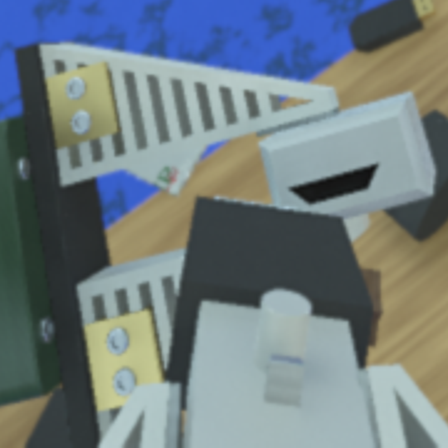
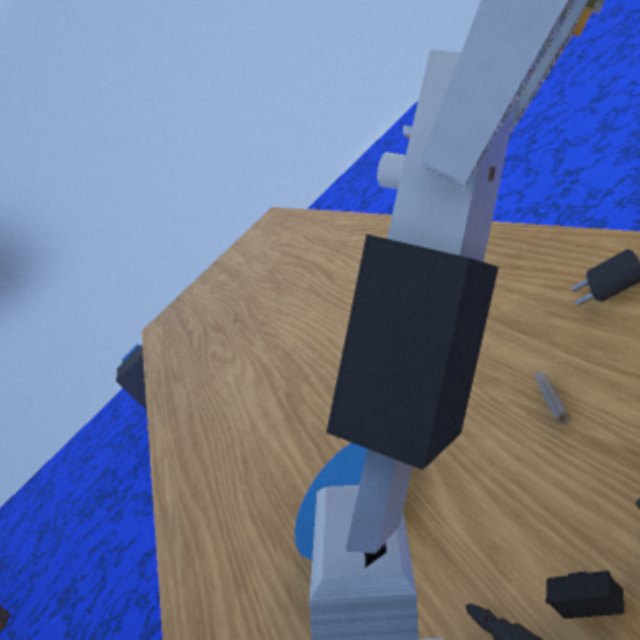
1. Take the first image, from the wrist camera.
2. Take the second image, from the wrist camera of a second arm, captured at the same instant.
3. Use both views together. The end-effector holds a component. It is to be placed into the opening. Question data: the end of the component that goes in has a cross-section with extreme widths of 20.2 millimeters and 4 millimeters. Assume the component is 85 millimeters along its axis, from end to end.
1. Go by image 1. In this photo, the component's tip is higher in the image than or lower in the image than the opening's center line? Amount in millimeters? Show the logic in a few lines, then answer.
Tip at (260, 213), opening at (335, 186)
Gap along the axis ≈ 9.0 mm
Pushed straight in, it lands at (268, 205)
Its miss has a component of 21.4 px toward the bottom of the picture
Scale that way ≈ 5.29 px/mm
Offset = 21.4 / 5.29 = 4.0 mm
Final answer: lower, 4.0 mm
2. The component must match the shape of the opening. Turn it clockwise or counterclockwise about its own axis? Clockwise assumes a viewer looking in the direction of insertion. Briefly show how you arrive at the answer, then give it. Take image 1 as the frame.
Across its tip, its midline runs from (216, 206) to (304, 219)
Matched to the opening, that would run from (217, 226) to (302, 199)
So it's rolled about 24° clockwise
Final answer: counterclockwise
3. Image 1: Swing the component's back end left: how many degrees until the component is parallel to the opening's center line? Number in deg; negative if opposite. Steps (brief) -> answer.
Tip at (260, 213)
50 mm back along its center line: (268, 356)
If it were straight, that would be at (197, 270)
The difference has a component of 68.2 px right
At about 6.44 px/mm, that's 68.2 / 6.44 = 10.6 mm
Its back end leans asin(10.6 / 50) = 12° that way, so its tip points left
Final answer: 12
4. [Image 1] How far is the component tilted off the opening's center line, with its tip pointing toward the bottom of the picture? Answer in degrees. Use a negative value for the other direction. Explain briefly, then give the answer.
Tip at (260, 213)
50 mm back along its center line: (268, 356)
If it were straight, that would be at (197, 270)
The difference has a component of 86.7 px toward the bottom of the picture
At about 7.67 px/mm, that's 86.7 / 7.67 = 11.3 mm
Its back end leans asin(11.3 / 50) = 13° that way, so its tip points toward the top of the picture
Final answer: -13
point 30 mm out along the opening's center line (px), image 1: (316, 211)
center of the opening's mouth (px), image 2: (373, 531)
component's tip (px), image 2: (377, 535)
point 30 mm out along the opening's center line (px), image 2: (367, 381)
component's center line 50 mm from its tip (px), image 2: (438, 251)
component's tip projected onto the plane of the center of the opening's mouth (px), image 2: (379, 586)
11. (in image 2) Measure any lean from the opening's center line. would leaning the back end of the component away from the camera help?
no
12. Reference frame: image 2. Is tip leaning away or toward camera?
toward
